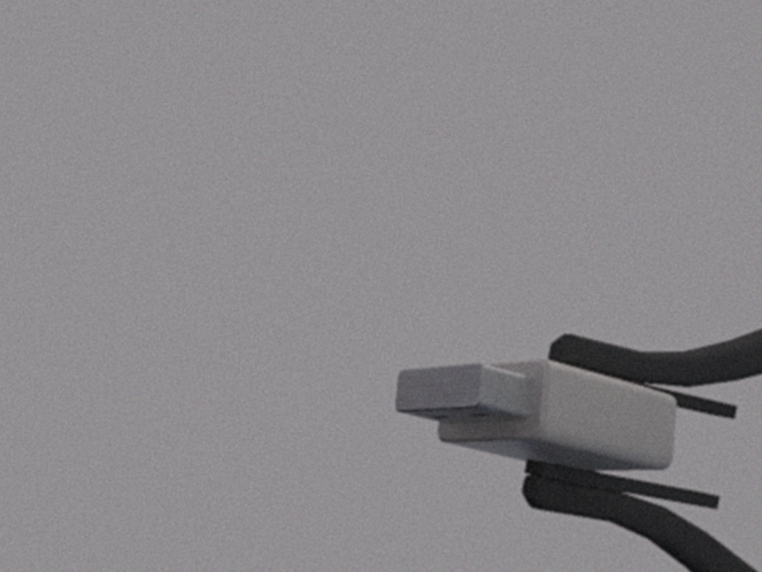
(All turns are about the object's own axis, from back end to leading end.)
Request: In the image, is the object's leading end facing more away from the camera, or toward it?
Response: Toward

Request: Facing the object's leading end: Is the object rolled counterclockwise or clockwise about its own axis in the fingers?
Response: Counterclockwise

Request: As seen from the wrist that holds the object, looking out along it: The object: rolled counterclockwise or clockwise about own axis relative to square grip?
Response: Clockwise

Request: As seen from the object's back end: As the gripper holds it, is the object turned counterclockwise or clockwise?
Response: Clockwise
